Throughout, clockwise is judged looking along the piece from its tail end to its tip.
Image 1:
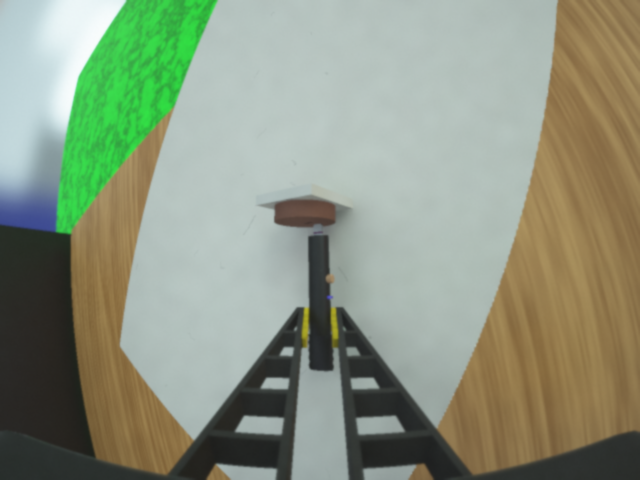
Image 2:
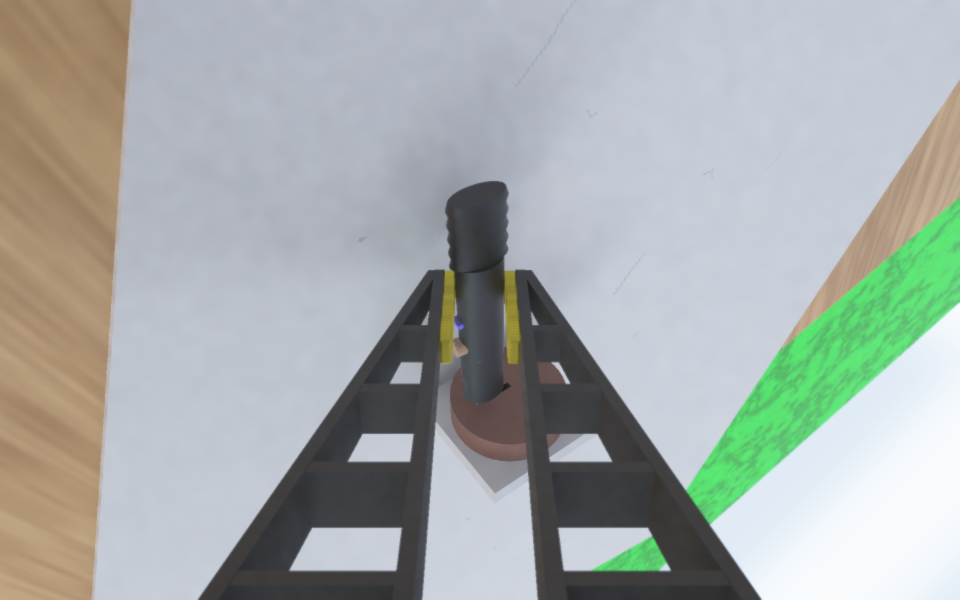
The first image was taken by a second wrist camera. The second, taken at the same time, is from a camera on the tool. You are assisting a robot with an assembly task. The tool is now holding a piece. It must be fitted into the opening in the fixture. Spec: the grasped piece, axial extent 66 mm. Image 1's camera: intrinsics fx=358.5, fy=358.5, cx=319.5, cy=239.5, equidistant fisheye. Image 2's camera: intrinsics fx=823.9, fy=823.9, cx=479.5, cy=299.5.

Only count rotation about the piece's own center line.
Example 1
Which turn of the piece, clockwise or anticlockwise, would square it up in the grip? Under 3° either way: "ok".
clockwise

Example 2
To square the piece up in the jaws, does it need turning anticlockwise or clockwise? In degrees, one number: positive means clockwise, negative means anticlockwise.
27
